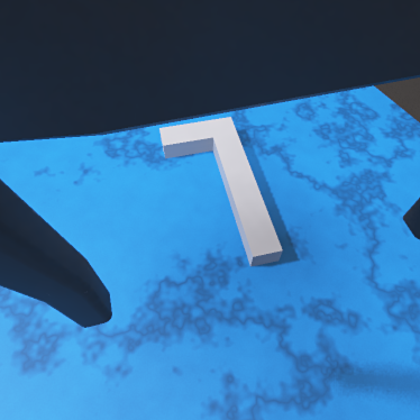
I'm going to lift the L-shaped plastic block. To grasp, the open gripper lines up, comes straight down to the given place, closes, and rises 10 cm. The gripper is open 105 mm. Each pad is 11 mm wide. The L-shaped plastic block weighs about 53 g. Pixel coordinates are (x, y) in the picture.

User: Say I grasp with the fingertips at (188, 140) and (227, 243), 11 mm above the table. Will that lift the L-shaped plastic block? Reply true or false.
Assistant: false
